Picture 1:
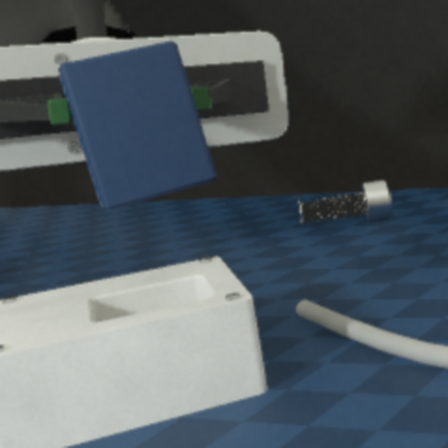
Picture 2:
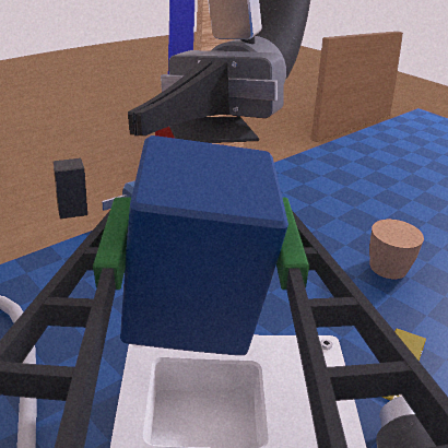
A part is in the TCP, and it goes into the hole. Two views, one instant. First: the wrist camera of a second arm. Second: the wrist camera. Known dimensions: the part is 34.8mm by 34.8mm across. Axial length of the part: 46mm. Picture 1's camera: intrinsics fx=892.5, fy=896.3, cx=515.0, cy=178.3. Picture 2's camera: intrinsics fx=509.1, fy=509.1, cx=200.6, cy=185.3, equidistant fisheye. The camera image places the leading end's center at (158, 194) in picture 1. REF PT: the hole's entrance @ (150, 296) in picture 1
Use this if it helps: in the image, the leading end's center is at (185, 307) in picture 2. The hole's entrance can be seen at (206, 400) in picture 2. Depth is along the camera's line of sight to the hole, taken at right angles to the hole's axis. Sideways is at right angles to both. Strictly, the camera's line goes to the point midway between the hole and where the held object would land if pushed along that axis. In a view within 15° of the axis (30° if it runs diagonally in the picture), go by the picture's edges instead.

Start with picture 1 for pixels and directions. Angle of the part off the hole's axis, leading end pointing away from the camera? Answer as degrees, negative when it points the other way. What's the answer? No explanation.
-5
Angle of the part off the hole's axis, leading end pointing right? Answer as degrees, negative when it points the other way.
7
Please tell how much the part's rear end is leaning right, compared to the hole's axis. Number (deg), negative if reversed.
-7
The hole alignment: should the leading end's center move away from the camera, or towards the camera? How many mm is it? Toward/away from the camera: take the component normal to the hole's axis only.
Away, 6.1 mm
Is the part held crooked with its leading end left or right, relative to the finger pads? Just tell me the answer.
Right
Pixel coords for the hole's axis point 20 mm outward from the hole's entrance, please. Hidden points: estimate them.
(140, 239)
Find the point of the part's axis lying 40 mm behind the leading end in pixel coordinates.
(121, 75)
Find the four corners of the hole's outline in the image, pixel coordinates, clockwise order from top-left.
(90, 297), (199, 274), (213, 296), (93, 322)
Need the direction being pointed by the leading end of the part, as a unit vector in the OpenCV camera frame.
[0.25, 0.96, 0.13]
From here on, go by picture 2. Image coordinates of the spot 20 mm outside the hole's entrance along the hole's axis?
(209, 359)
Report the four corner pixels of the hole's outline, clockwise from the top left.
(155, 358), (258, 362), (265, 446), (145, 442)
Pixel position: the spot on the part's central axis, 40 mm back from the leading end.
(206, 193)
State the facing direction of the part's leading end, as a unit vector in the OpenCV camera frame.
[-0.15, 0.84, 0.52]
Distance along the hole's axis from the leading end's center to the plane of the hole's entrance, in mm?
34.8 mm
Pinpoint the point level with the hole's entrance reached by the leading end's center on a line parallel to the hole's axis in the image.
(183, 385)
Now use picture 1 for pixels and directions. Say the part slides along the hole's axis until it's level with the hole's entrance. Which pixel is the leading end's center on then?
(176, 295)
